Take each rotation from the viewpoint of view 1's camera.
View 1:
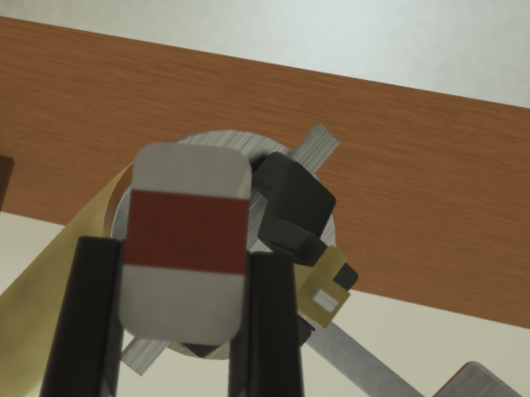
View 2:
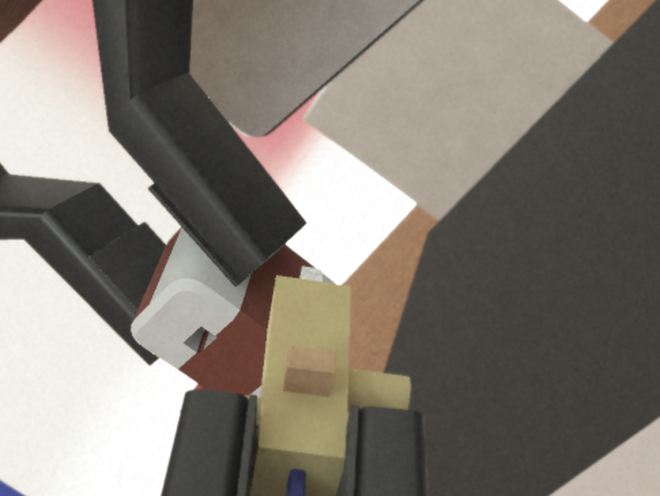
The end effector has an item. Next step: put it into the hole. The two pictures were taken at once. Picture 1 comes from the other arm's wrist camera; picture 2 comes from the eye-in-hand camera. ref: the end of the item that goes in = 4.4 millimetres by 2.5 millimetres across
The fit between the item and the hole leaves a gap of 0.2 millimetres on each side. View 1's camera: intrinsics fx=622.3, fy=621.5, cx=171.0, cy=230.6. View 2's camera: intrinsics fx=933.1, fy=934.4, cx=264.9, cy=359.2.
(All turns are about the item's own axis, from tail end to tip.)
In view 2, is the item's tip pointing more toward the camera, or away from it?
Away
